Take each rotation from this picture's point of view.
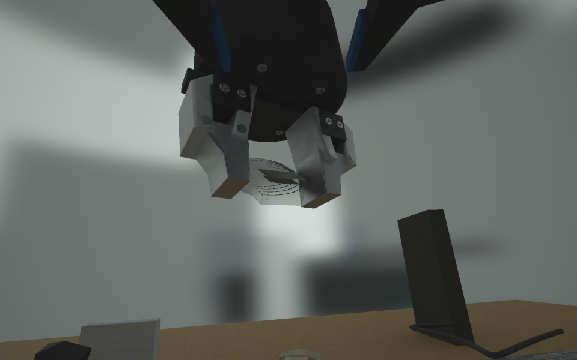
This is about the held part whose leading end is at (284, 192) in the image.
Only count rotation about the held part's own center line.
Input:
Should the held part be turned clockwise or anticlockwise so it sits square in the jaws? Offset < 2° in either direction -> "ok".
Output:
Clockwise
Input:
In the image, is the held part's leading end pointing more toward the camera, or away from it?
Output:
Toward
